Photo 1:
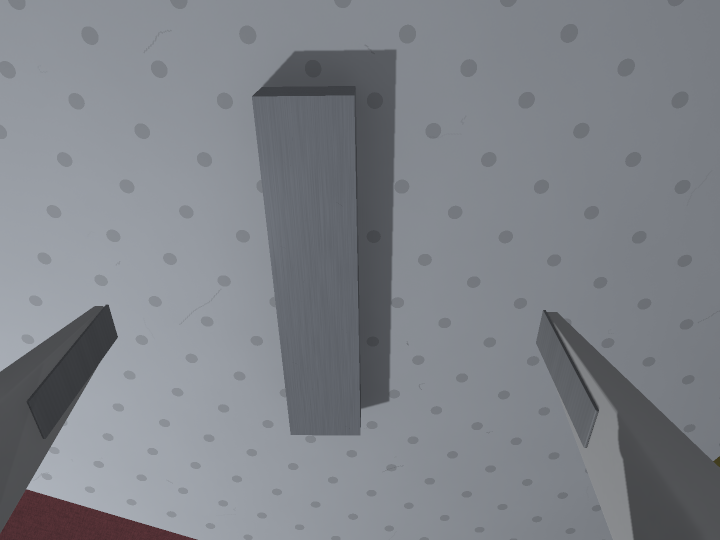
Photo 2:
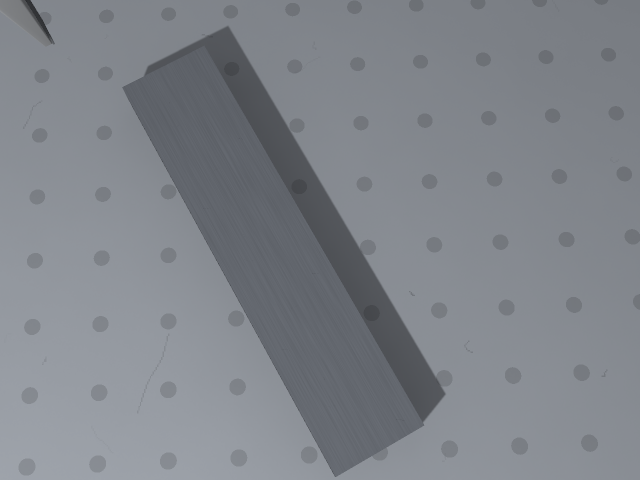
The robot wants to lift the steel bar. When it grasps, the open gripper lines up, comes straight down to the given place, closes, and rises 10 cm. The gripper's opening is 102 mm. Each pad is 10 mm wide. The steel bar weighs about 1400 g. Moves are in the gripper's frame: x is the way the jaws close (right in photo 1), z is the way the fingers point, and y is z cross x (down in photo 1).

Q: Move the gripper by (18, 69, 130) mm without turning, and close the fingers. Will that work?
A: No.

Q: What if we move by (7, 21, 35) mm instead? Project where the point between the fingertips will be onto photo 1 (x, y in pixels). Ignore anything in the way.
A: (356, 312)

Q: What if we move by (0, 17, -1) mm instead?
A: (326, 378)

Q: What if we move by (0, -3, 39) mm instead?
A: (334, 239)

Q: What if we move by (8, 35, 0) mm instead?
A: (358, 428)
